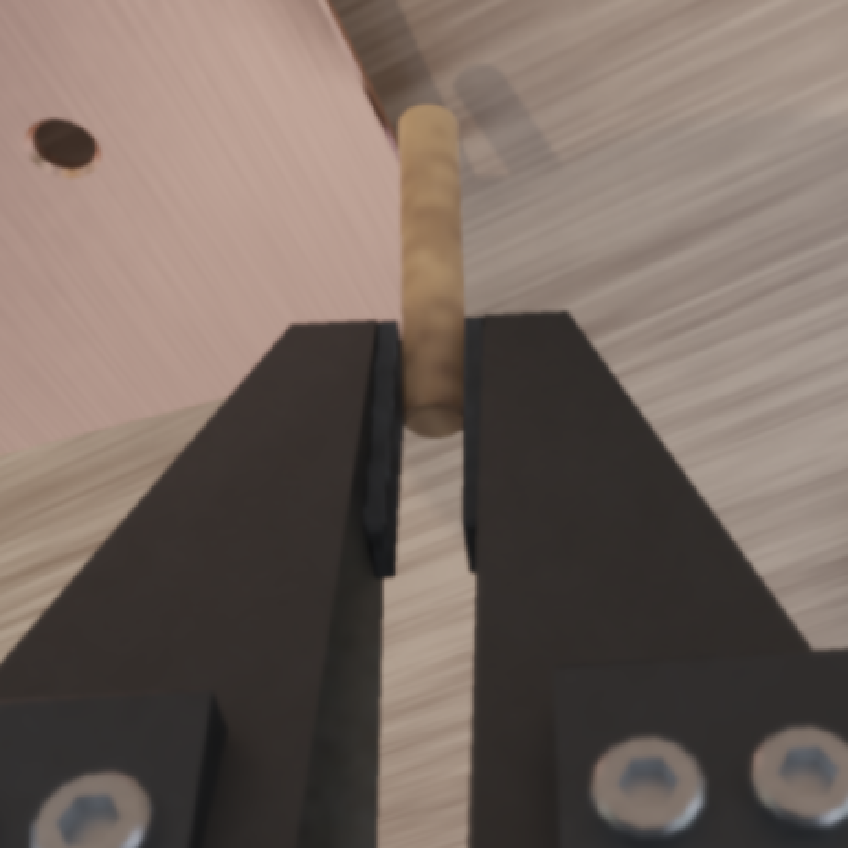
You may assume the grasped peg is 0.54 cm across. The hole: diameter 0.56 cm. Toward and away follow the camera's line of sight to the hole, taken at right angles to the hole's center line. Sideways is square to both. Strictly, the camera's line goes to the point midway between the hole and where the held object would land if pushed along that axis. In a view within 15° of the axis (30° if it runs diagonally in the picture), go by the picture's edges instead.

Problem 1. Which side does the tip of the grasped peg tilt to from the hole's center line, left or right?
Left
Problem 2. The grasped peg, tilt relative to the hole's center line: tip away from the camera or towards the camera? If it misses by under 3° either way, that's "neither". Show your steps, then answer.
Tip at (428, 122)
30 mm back along its center line: (435, 392)
If it were straight, that would be at (418, 344)
The difference has a component of 48.9 px away from the camera
At about 8.98 px/mm, that's 48.9 / 8.98 = 5.4 mm
Its tail end leans asin(5.4 / 30) = 10° that way, so its tip points towards the camera
Answer: Towards
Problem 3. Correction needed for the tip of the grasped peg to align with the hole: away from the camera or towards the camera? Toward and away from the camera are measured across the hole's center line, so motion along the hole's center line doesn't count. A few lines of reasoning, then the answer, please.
Tip at (428, 122), hole at (62, 149)
Gap along the axis ≈ 0.6 mm
Pushed straight in, it lands at (428, 118)
Its miss has a component of 114.5 px towards the camera
Scale that way ≈ 8.64 px/mm
Offset = 114.5 / 8.64 = 13.3 mm
Answer: Away
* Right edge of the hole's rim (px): (94, 156)
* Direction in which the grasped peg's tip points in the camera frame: [-0.10, -0.85, 0.52]
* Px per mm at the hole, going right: 11.7
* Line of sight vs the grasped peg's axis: 47°
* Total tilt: 12°
